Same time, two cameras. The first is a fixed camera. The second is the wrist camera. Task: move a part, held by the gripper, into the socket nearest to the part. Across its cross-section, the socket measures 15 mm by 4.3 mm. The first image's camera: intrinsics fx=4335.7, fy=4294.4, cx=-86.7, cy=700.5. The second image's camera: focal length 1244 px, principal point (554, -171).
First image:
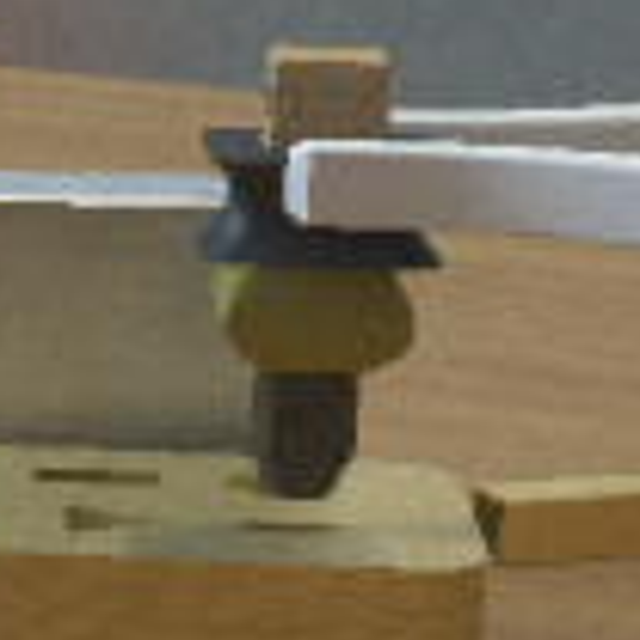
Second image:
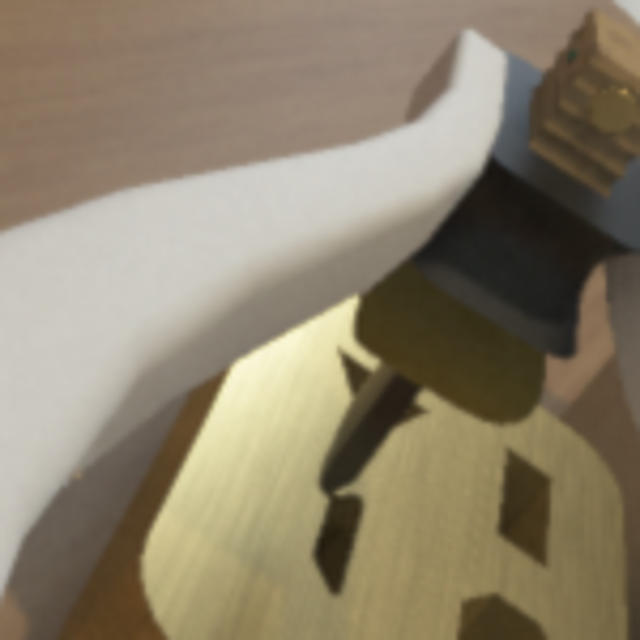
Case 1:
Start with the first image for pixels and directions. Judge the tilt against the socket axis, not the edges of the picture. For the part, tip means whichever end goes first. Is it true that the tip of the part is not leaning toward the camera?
Yes
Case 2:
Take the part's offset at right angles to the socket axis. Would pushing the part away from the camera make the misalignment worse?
No
